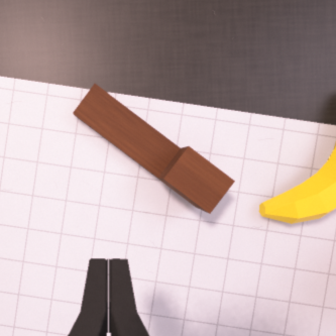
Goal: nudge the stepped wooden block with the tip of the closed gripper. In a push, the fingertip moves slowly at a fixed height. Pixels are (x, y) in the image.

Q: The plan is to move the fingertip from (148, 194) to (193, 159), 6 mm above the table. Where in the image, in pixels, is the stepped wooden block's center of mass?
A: (166, 160)

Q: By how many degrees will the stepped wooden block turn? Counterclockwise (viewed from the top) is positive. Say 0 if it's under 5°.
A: 31
